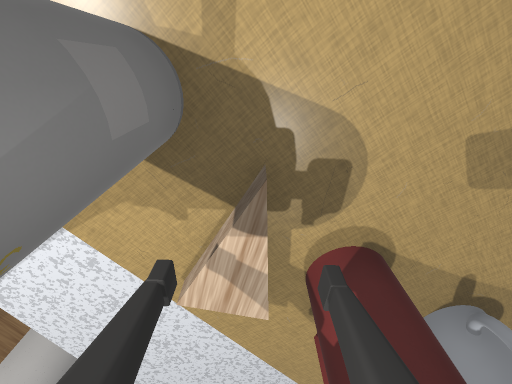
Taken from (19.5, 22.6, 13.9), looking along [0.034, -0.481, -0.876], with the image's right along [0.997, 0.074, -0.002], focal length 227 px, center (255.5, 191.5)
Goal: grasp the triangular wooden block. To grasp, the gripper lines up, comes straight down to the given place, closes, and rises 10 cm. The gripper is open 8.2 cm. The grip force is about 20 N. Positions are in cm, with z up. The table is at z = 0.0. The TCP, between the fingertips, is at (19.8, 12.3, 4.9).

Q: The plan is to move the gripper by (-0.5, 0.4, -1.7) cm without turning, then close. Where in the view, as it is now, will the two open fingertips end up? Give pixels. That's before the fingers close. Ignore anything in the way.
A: (176, 244) and (307, 249)

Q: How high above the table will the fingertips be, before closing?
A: 3.2 cm

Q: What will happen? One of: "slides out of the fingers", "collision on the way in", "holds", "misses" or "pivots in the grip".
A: misses

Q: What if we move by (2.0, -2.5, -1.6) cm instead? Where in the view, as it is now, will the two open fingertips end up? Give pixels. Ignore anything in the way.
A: (216, 281) and (335, 284)

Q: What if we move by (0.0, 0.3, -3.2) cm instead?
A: (189, 232) and (309, 236)
